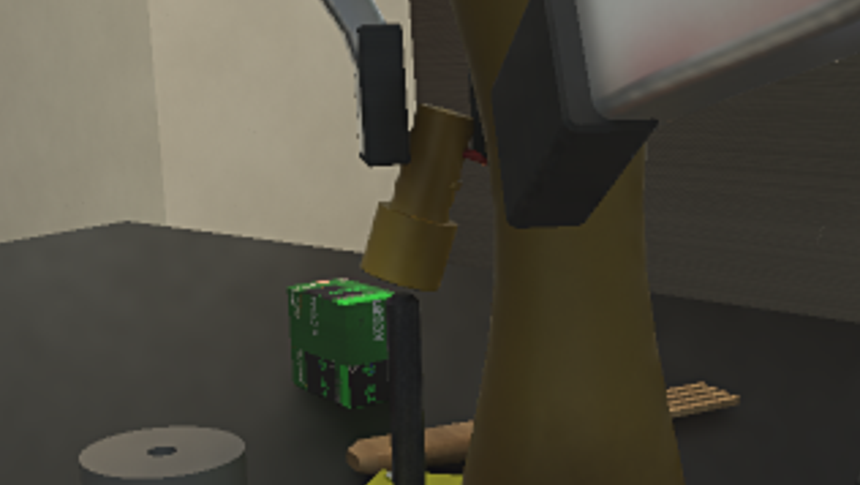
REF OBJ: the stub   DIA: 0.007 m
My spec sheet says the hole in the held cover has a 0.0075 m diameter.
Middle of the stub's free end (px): [401, 294]
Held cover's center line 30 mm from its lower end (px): [440, 134]
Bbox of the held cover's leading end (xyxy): [360, 265, 438, 292]
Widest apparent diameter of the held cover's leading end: 82 px
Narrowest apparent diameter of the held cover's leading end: 15 px
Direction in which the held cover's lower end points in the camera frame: [-0.24, 0.94, 0.22]
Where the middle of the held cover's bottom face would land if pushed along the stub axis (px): [400, 291]
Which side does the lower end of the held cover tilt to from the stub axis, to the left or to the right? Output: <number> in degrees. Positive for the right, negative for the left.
-19
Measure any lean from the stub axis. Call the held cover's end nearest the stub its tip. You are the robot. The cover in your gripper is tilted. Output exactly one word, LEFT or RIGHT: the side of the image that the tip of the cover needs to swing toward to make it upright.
RIGHT
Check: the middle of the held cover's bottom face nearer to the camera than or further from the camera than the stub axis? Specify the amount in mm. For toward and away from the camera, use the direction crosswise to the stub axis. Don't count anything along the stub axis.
Can't tell exactly from this view: probably between 6.0 mm nearer and 6.0 mm further. A closer look or another angle would help.
